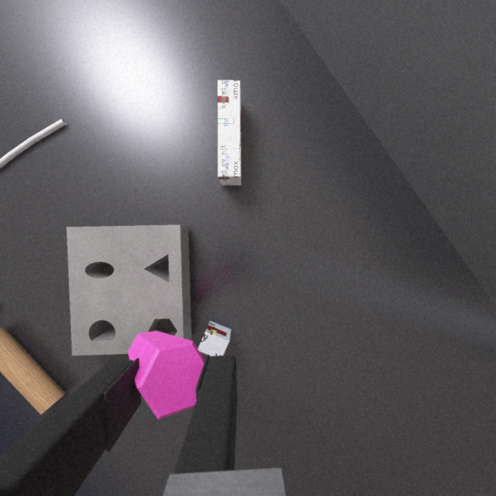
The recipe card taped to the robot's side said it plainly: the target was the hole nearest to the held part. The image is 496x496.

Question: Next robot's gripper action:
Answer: Swing the held part's tail end 28° left and 17° down in the image, pivoting on its tip. Then guide it straight in.

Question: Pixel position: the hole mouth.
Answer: [162, 331]

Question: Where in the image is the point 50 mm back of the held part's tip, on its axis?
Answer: [155, 356]

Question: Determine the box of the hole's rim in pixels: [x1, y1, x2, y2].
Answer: [148, 318, 176, 344]

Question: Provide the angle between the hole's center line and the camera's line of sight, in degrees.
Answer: 29°

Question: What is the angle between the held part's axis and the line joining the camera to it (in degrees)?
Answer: 8°

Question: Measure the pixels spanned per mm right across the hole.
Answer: 1.0

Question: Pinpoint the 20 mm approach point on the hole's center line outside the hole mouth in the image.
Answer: [154, 340]

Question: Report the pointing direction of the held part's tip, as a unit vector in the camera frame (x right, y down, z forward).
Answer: [-0.49, 0.27, 0.83]

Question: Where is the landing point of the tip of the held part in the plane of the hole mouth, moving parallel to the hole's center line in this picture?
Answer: [162, 331]

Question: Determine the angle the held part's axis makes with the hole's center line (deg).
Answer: 34°
